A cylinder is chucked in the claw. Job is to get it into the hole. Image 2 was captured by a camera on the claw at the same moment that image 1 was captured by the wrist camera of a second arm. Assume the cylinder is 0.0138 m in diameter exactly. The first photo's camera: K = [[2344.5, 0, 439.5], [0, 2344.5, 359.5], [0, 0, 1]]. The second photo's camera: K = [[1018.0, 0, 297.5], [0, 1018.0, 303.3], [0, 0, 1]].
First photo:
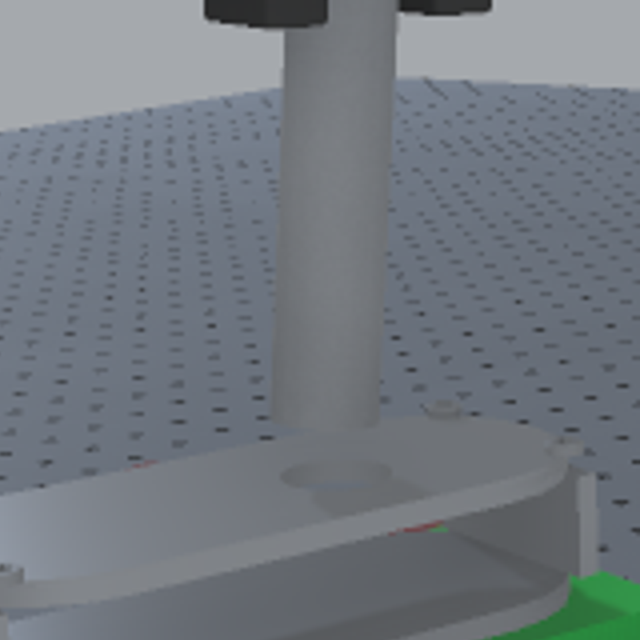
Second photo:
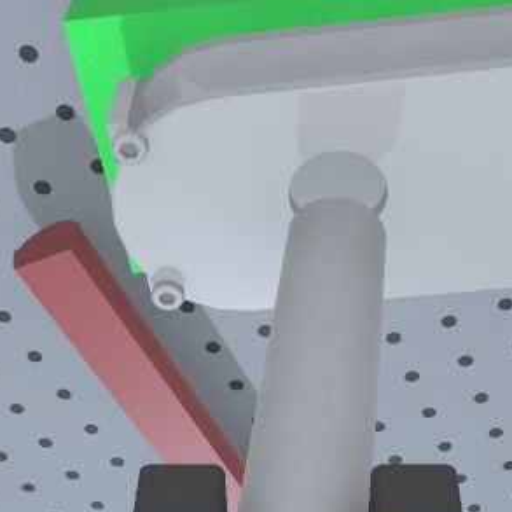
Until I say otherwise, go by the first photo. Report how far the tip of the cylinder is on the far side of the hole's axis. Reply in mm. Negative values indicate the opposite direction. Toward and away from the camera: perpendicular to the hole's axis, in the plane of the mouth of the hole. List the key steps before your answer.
The first photo: tip at (324, 420), hole at (336, 474)
The second photo: tip at (336, 238), hole at (338, 193)
Let g be the gap along the axis, d the offset away from the first photo's camera, and s the offset to the right in the first photo
s ≈ -1.2 mm
In the first photo it looks 6.9 mm out along the axis: 0.96 g + 0.27 d = 6.9
In the second photo it looks 6.2 mm out along the axis: 0.55 g + 0.72 d - 0.42 s = 6.2
Solving: g = 6.3 mm, d = 3.1 mm
So: 3.1
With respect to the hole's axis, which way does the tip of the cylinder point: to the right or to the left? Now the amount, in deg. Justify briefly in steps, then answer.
Tip at (324, 420)
50 mm back along its center line: (341, 20)
If it were straight, that would be at (306, 21)
The difference has a component of 35.3 px to the right
At about 8.2 px/mm, that's 35.3 / 8.2 = 4.3 mm
Its tail end leans asin(4.3 / 50) = 5° that way, so its tip points to the left
So: 5° left
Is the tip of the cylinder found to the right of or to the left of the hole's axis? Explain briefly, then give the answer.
Tip at (324, 420), hole at (336, 474)
Gap along the axis ≈ 6.3 mm
Pushed straight in, it lands at (326, 468)
Its miss has a component of 9.4 px to the left
Scale that way ≈ 7.93 px/mm
Offset = 9.4 / 7.93 = 1.2 mm
So: Left
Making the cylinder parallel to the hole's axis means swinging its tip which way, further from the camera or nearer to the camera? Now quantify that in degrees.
3° further
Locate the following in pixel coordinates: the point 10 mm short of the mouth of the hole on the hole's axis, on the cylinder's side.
(332, 397)
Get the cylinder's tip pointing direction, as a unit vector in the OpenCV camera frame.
[-0.05, 0.98, 0.17]
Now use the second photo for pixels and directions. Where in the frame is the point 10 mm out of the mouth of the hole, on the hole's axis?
(340, 234)
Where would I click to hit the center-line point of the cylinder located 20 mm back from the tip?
(325, 332)
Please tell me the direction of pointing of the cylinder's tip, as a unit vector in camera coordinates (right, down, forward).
[0.10, -0.64, 0.76]
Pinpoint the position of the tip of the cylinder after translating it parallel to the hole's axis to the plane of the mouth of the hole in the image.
(335, 212)
